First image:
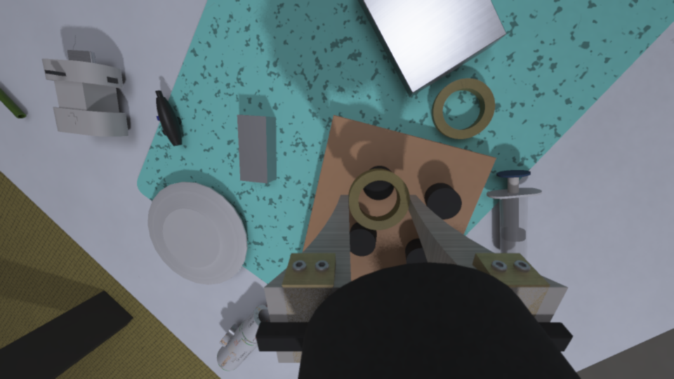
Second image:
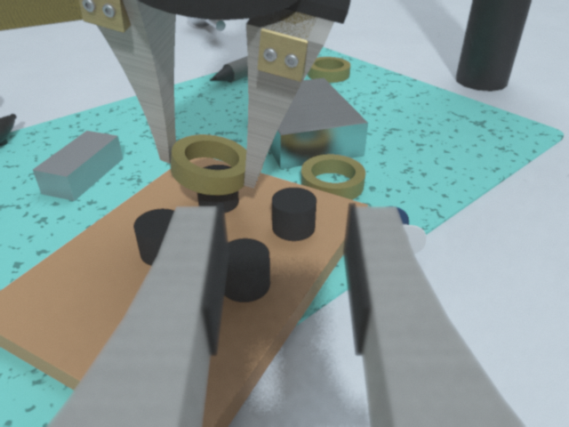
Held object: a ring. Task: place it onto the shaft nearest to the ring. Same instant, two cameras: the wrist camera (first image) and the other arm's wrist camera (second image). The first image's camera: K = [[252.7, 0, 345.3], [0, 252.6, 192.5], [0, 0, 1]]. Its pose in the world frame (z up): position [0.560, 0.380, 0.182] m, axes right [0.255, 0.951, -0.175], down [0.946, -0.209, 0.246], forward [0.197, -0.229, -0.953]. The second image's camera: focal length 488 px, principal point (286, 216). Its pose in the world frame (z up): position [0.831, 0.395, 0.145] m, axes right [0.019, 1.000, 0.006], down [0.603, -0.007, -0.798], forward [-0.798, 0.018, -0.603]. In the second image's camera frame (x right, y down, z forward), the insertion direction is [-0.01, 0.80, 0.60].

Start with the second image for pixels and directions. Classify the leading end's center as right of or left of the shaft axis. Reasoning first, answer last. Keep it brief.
Leading end at (209, 172), shaft at (216, 175)
Gap along the axis ≈ 6.7 mm
Pushed straight on, it lands at (210, 182)
Its miss has a component of 6.0 px left
Scale that way ≈ 1.82 px/mm
Offset = 6.0 / 1.82 = 3.3 mm
=> left

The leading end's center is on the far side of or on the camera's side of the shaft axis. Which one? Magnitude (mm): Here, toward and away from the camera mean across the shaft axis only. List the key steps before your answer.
The second image: leading end at (209, 172), shaft at (216, 175)
The first image: leading end at (377, 197), shaft at (378, 185)
Let g be the gap along the axis, d the offset away from the second image's camera, and s the offset to the right in the second image
s ≈ -3.3 mm
In the second image it looks 2.0 mm out along the axis: 0.85 g + 0.53 d = 2.0
In the first image it looks 8.9 mm out along the axis: 0.22 g - 0.8 d - 0.56 s = 8.9
Solving: g = 6.7 mm, d = -7.0 mm
=> camera's side, 7.0 mm

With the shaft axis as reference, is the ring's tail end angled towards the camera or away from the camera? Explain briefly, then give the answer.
Leading end at (209, 172)
10 mm back along its center line: (212, 156)
If it were straight, that would be at (208, 156)
The difference has a component of 0.4 px towards the camera
At about 0.95 px/mm, that's 0.4 / 0.95 = 0.4 mm
Its tail end leans asin(0.4 / 10) = 2° that way, so its leading end points away from the camera
=> towards

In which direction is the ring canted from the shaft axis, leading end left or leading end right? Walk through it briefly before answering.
Leading end at (209, 172)
10 mm back along its center line: (212, 156)
If it were straight, that would be at (208, 156)
The difference has a component of 3.9 px right
At about 1.91 px/mm, that's 3.9 / 1.91 = 2.0 mm
Its tail end leans asin(2.0 / 10) = 12° that way, so its leading end points left
=> left
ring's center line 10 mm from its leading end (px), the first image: (379, 200)
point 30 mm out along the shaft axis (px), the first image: (375, 195)
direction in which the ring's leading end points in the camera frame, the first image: [-0.03, -0.21, 0.98]
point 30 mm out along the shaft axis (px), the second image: (211, 126)
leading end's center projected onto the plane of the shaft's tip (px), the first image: (377, 195)
